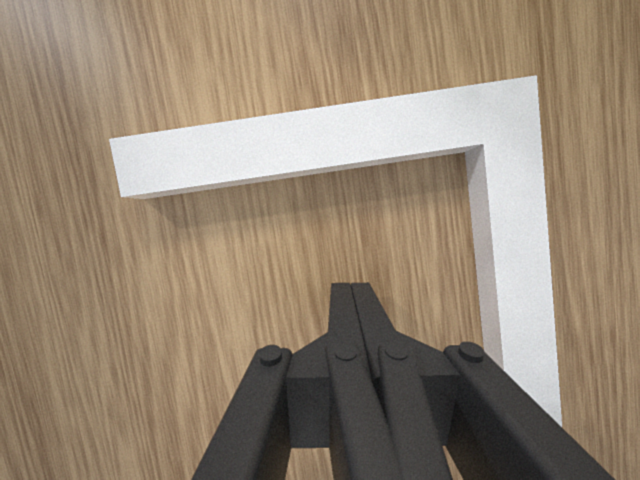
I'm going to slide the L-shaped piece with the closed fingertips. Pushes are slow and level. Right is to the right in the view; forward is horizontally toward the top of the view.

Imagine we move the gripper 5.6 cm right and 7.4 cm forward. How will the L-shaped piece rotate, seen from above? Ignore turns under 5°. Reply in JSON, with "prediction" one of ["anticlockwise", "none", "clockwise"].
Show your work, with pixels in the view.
The push goes from (349, 308) to (528, 81).
In the view, it goes mostly up.
The center of mass is at (416, 223).
The push's line passes through the center of mass.
Pushing up, through the center of mass, slides it with almost no turn.
Answer: {"prediction": "none"}
